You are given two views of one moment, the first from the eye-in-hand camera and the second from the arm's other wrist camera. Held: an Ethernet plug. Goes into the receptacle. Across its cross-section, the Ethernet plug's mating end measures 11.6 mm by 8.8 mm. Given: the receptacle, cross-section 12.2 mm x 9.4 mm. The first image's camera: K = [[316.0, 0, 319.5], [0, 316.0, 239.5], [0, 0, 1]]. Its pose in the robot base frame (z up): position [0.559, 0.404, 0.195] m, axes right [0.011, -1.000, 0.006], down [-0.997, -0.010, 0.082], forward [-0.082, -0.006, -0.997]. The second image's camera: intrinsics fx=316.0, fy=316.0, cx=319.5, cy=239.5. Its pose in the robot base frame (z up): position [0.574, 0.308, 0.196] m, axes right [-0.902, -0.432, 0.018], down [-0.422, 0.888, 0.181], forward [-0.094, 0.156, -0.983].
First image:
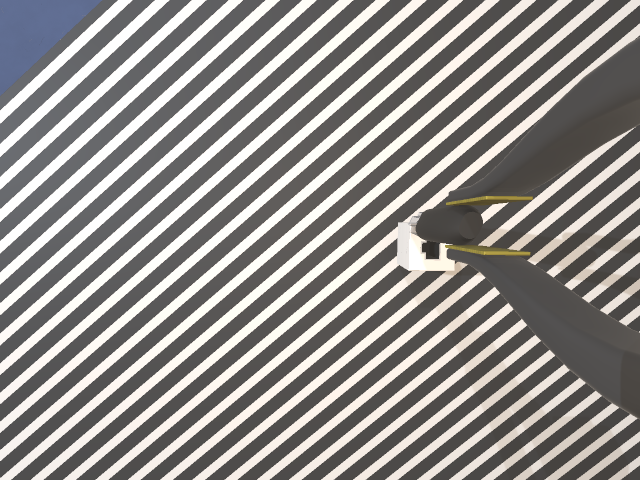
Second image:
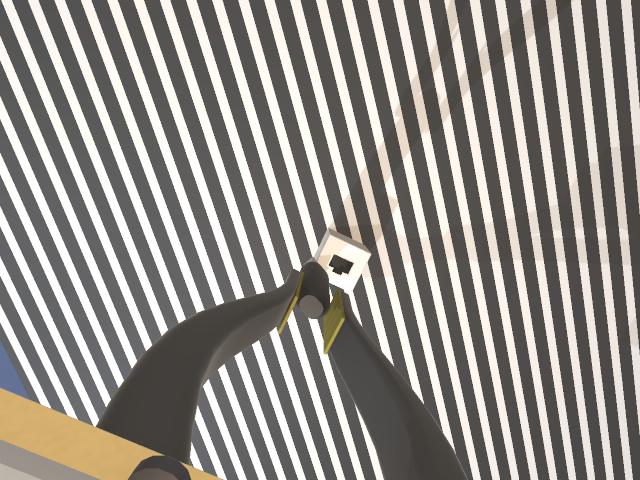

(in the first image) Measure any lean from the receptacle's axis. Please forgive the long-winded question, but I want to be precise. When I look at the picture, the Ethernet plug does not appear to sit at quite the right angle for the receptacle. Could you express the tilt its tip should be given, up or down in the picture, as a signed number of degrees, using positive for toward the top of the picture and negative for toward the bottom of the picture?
+2°
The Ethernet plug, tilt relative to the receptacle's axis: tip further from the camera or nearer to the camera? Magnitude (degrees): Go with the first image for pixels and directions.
0°
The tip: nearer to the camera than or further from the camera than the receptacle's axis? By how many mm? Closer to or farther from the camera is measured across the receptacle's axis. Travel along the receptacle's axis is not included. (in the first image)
Nearer, 10.1 mm
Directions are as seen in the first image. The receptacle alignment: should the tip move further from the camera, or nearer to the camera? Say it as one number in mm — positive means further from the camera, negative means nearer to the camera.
10.1
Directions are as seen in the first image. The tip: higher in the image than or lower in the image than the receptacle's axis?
Higher
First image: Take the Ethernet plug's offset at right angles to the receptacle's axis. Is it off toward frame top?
Yes
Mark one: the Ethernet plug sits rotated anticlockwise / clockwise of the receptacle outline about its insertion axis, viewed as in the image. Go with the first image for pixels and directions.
clockwise
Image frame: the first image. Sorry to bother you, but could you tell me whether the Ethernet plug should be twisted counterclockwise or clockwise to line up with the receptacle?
Counterclockwise
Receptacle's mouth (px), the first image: [432, 247]
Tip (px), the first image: [419, 224]
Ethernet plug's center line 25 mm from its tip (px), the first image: [437, 225]
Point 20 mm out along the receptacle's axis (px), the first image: [448, 252]
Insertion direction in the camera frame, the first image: [-0.01, -0.08, 1.00]
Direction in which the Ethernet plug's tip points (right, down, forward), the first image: [0.00, -0.05, 1.00]
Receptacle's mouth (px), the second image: [341, 264]
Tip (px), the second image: [315, 268]
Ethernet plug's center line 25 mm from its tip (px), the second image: [313, 281]
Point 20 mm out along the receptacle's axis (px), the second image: [344, 274]
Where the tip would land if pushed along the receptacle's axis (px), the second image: [315, 267]
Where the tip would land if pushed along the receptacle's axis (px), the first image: [419, 224]
